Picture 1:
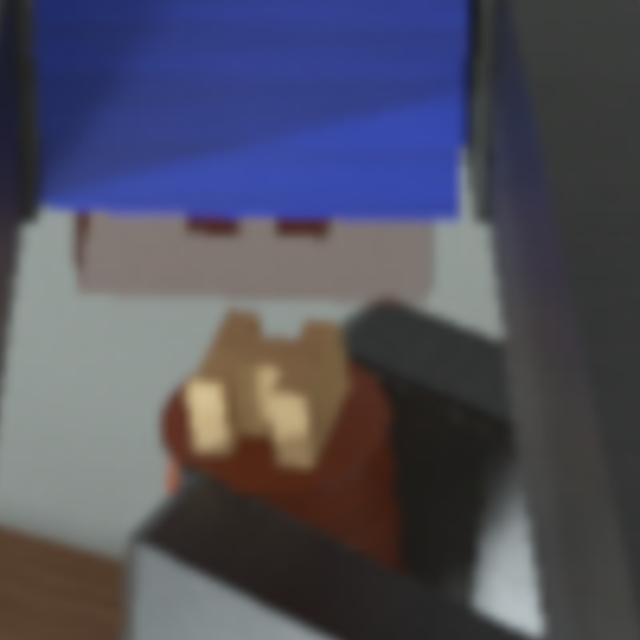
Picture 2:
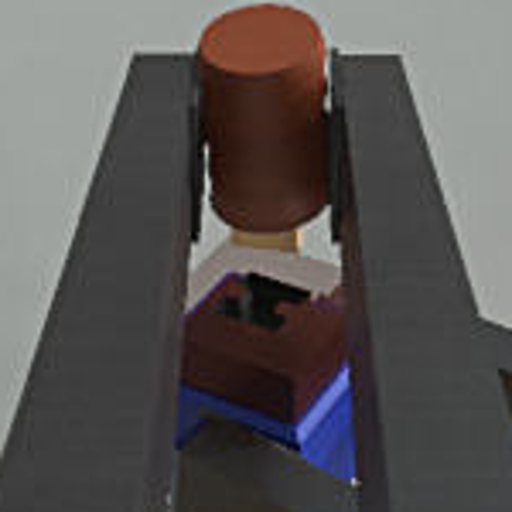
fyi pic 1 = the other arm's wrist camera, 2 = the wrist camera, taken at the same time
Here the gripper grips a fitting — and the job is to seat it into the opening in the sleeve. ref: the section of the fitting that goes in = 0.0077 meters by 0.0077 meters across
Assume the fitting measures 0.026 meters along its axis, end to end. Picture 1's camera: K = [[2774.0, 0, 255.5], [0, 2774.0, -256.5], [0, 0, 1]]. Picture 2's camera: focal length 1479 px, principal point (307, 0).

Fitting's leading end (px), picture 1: (264, 351)
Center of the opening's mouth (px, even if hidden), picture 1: (261, 192)
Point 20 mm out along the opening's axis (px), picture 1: (262, 442)
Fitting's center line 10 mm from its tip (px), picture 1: (280, 473)
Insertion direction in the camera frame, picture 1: [-0.01, -0.89, -0.46]
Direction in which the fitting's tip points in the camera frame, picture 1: [-0.10, -0.89, -0.45]
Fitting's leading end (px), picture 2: (273, 229)
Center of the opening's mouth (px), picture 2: (261, 300)
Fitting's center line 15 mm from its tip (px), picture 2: (266, 121)
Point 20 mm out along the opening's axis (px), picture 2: (258, 154)
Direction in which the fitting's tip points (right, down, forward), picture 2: [0.04, 0.86, 0.51]
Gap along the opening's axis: 10.8 mm
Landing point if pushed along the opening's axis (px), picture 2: (274, 306)
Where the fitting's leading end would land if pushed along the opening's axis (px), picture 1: (264, 212)
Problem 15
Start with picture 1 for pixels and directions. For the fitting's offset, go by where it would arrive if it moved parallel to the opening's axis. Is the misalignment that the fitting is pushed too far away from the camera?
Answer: No
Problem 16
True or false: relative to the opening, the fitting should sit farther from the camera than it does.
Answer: True
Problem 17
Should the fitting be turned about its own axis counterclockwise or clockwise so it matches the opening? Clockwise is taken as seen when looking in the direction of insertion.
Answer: Clockwise
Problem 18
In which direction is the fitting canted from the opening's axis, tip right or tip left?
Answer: Left
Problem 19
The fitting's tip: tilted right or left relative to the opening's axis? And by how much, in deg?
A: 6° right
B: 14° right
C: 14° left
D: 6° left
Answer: D
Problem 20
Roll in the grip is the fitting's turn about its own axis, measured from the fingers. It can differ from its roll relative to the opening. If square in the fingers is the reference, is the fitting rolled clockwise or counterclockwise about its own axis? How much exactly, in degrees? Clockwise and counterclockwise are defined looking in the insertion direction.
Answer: 14° clockwise
